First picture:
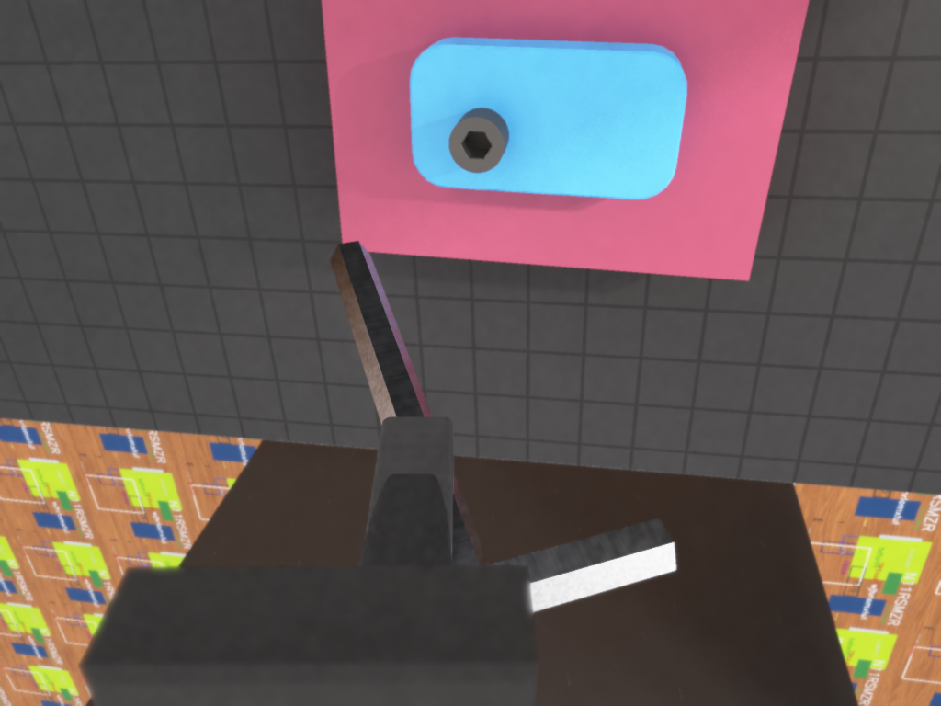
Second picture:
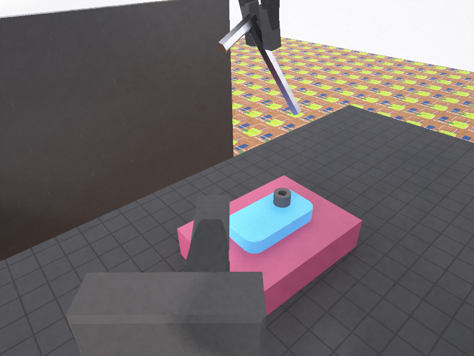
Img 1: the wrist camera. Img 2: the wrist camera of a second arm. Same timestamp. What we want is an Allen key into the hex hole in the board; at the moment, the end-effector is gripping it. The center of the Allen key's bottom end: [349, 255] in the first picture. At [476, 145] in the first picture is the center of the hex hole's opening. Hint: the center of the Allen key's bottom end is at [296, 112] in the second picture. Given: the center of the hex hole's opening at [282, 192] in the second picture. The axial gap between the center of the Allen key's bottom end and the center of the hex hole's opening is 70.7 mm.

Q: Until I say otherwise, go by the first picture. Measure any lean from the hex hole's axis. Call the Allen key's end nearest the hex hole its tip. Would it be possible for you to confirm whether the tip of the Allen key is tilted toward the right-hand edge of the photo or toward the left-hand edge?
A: It is tilted toward the left-hand edge.
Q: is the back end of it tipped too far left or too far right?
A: right
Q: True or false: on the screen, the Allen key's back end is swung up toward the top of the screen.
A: False
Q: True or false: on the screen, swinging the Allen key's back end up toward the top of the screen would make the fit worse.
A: False
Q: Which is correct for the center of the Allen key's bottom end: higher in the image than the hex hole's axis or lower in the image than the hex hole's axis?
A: lower
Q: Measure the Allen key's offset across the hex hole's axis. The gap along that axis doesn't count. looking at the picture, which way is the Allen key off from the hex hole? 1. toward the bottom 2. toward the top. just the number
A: 1
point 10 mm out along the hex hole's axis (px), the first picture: [470, 156]
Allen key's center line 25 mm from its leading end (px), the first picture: [376, 334]
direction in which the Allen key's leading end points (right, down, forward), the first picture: [-0.31, -0.65, 0.70]
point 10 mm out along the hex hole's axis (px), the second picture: [283, 183]
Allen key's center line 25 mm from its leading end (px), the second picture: [283, 87]
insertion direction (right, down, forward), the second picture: [0.02, 0.83, 0.55]
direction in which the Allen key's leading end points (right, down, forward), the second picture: [0.50, 0.64, 0.59]
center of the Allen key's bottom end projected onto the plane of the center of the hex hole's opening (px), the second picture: [290, 185]
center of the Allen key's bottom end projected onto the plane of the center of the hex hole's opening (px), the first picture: [426, 155]
